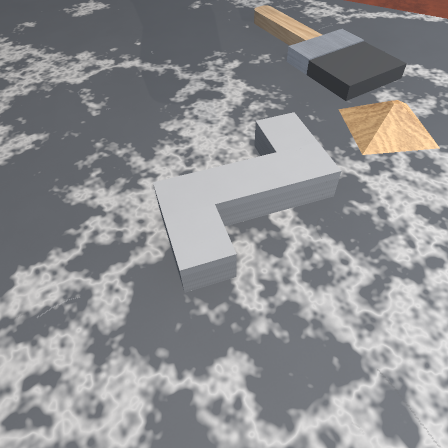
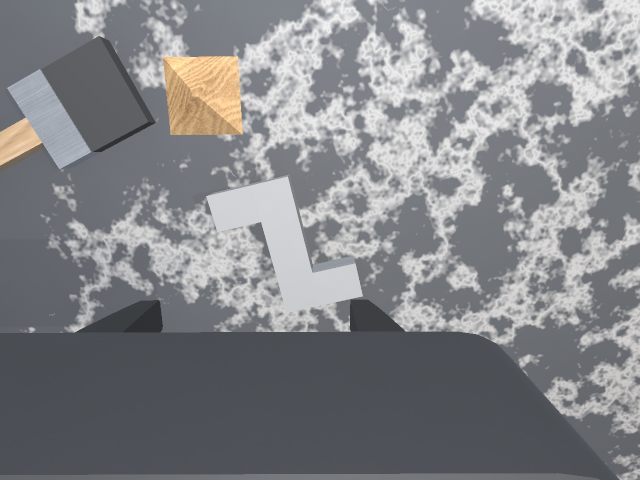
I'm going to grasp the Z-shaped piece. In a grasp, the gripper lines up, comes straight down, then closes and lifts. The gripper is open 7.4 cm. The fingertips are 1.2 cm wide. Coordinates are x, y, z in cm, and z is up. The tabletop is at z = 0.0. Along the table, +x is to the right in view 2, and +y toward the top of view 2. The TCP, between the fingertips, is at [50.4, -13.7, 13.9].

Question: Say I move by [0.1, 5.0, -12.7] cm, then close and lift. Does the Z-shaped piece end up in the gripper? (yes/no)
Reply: no

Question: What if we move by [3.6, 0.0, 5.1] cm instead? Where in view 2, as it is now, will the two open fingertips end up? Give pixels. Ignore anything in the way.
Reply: [218, 398] and [500, 397]

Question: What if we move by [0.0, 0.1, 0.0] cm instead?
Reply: [161, 312] and [350, 311]
